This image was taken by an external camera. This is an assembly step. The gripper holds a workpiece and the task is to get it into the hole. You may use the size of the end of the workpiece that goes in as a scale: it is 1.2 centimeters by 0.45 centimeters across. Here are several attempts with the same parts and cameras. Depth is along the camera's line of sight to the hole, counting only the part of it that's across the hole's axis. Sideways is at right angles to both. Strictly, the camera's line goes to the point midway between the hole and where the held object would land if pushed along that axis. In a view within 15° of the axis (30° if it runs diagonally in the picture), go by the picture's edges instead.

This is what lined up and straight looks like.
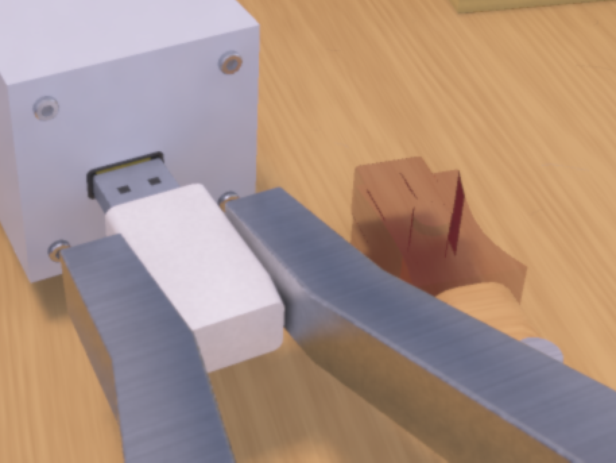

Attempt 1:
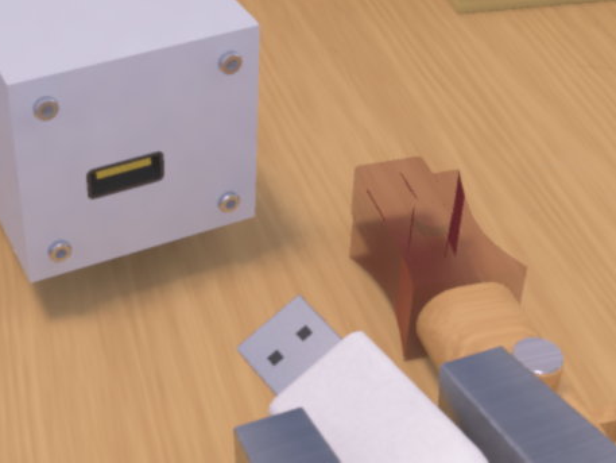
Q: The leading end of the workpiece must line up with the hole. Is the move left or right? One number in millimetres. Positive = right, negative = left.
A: -5.3
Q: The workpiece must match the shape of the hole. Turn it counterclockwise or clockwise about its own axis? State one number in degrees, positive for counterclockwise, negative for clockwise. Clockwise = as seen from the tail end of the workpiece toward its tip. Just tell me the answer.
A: -26
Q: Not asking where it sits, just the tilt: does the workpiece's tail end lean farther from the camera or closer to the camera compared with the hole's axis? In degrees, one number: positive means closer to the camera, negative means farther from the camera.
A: -5
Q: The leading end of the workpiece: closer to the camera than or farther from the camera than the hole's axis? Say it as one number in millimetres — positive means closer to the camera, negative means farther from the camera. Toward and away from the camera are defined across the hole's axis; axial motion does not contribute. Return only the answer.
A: -4.3

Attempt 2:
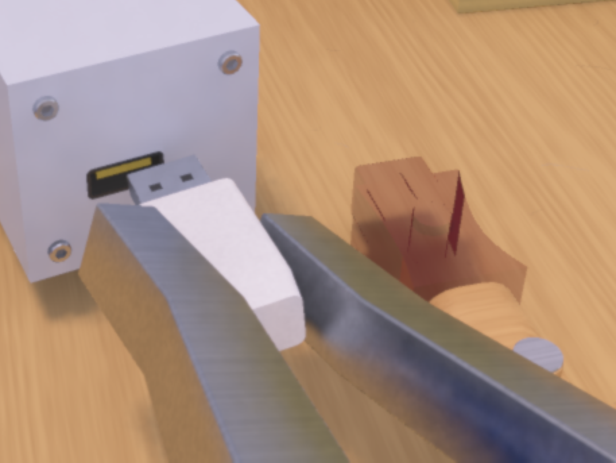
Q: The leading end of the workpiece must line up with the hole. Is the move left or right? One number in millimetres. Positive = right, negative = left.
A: -5.1
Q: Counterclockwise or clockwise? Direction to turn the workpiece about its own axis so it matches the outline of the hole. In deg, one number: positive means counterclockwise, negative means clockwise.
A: -6
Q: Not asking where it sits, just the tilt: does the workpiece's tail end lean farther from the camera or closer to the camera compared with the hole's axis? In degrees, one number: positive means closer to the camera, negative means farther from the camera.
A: 5

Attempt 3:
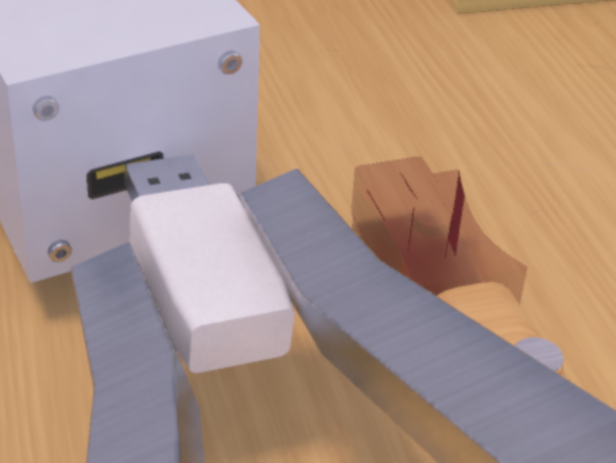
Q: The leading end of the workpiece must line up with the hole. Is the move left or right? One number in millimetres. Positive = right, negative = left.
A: -5.1
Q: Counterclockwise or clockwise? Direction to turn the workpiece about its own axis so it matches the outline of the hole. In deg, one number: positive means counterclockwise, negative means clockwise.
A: 3

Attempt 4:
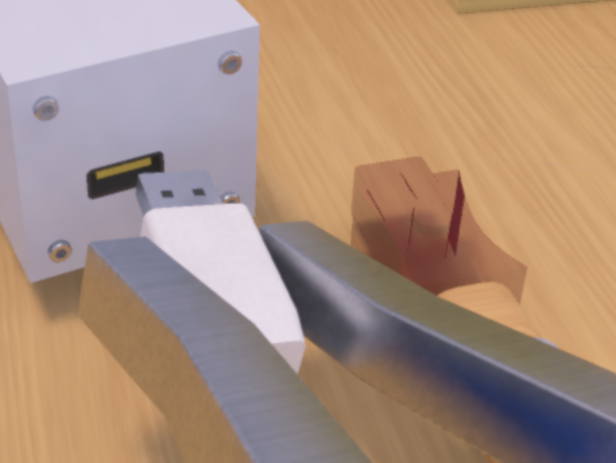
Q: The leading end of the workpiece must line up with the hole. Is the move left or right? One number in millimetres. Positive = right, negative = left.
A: -5.6
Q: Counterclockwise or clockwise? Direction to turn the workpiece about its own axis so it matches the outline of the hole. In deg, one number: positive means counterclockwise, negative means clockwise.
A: 9

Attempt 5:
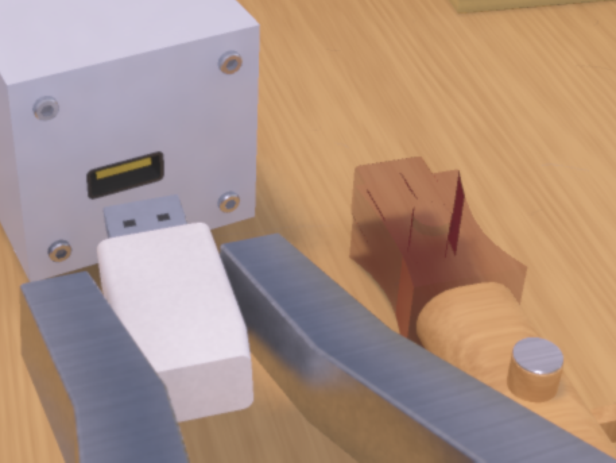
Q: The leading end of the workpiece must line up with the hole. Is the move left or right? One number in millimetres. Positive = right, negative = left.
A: 1.1
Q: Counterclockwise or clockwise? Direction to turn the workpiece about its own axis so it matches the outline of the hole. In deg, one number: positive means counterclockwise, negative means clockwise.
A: -2
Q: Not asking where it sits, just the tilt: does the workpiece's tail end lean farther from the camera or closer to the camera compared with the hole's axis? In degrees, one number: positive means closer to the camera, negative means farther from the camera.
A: 9
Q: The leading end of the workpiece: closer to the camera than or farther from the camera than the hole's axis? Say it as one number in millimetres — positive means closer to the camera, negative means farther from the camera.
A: 2.4

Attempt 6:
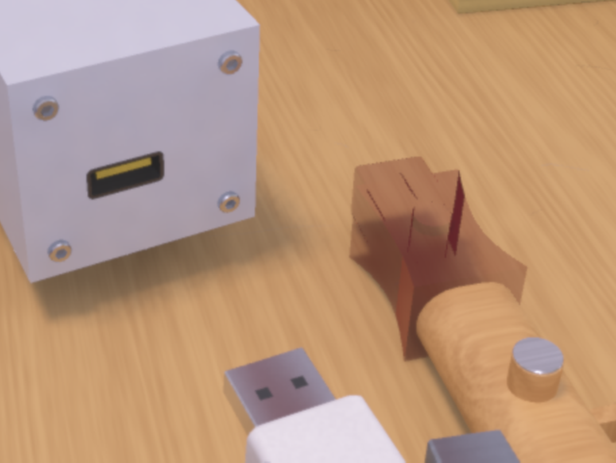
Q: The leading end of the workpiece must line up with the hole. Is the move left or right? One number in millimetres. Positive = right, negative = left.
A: -1.0
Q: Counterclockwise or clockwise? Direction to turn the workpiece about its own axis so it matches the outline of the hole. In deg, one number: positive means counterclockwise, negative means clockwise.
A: 1
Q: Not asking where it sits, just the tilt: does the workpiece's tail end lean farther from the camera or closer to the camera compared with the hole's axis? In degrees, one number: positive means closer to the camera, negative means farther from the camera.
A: -2
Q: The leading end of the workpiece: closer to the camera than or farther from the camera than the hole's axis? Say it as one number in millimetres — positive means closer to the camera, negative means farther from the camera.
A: -2.1

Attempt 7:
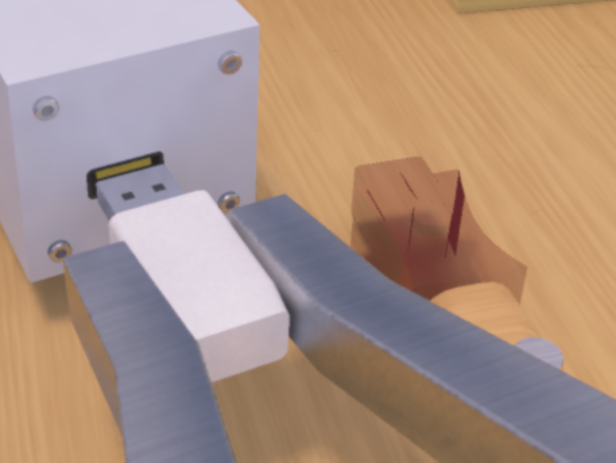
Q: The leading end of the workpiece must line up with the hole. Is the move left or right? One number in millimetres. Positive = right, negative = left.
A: 0.0
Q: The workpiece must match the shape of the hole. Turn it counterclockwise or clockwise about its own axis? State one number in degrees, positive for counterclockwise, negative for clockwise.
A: 0
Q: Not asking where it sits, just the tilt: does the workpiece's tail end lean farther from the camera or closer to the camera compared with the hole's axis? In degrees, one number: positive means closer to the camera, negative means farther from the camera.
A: 0
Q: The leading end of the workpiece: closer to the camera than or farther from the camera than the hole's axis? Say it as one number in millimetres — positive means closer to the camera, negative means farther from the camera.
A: 0.1
